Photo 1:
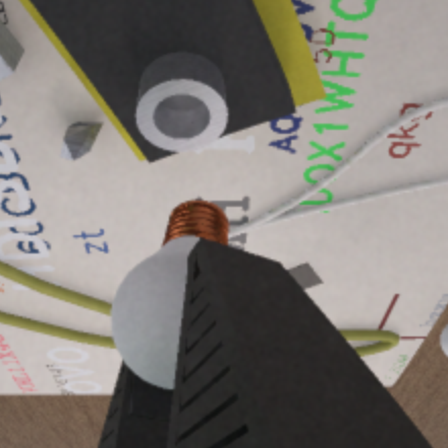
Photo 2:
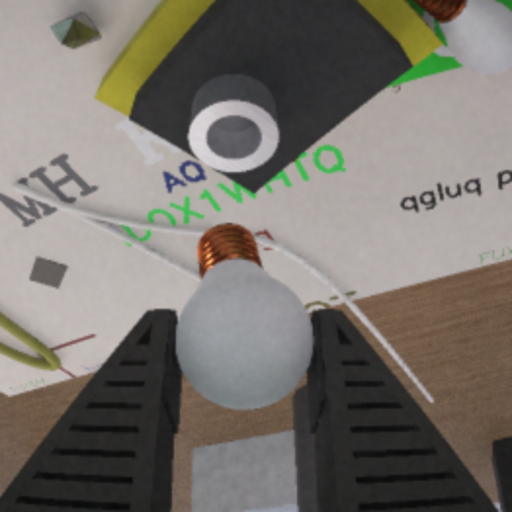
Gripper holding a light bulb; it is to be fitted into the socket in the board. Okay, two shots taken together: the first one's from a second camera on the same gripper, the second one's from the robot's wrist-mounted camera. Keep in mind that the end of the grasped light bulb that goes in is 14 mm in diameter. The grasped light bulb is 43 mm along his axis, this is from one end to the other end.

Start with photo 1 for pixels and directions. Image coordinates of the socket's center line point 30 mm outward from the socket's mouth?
[181, 194]
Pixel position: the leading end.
[199, 223]
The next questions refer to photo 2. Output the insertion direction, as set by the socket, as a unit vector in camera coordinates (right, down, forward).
[-0.01, -0.86, 0.51]
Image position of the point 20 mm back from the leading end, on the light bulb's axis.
[237, 304]
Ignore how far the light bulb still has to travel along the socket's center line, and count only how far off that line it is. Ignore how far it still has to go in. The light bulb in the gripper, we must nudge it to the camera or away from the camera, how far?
To the camera, 5.2 mm.
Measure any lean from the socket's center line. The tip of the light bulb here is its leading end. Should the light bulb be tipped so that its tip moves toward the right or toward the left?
Its tip should move toward the right.
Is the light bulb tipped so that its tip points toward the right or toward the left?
Its tip points toward the left.
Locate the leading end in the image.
[226, 246]
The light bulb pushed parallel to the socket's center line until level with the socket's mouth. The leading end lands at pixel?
[227, 152]
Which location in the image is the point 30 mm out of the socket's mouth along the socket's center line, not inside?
[233, 212]
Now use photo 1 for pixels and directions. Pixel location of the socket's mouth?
[181, 117]
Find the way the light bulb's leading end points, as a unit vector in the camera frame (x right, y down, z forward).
[0.11, -0.73, 0.68]
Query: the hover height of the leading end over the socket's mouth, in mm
35.9
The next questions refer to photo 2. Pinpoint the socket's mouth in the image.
[233, 138]
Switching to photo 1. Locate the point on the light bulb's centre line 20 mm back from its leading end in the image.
[188, 283]
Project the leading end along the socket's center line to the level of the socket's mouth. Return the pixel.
[196, 128]
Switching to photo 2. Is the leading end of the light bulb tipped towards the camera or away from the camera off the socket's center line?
away
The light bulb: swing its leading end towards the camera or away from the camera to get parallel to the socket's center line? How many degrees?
12° towards
